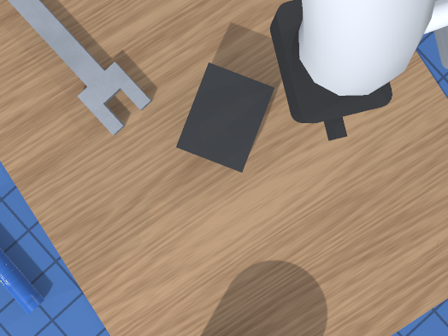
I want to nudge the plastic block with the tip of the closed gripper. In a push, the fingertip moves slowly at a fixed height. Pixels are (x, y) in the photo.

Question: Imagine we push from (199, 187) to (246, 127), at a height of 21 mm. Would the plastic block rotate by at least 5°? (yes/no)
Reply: yes
